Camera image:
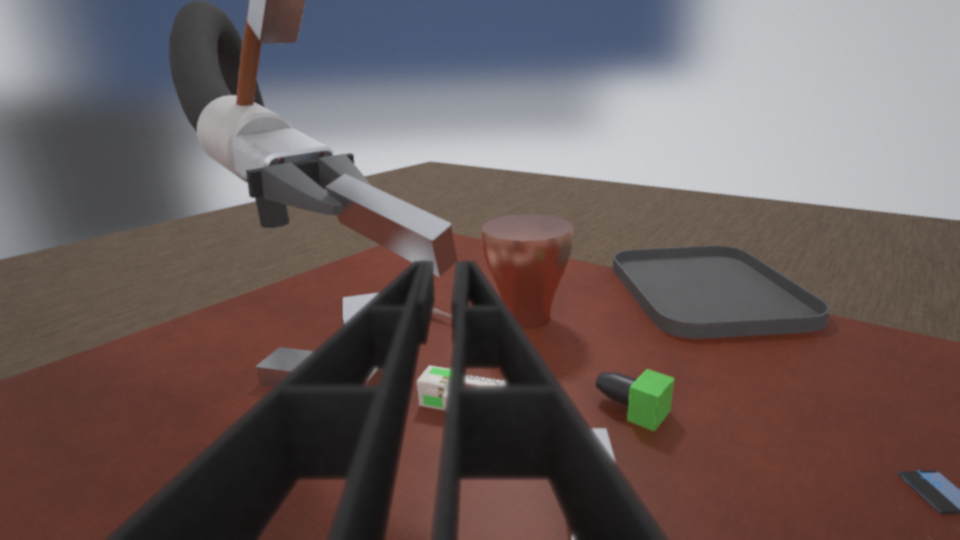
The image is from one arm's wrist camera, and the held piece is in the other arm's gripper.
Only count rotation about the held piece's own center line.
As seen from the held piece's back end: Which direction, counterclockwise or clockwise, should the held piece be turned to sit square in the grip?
counterclockwise
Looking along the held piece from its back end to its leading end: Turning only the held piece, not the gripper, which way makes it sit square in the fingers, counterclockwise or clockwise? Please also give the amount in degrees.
20° counterclockwise
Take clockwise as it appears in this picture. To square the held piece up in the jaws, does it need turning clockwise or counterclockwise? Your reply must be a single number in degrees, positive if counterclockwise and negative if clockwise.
-20
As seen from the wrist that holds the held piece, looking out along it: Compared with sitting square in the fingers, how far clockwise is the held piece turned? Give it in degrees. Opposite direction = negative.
20
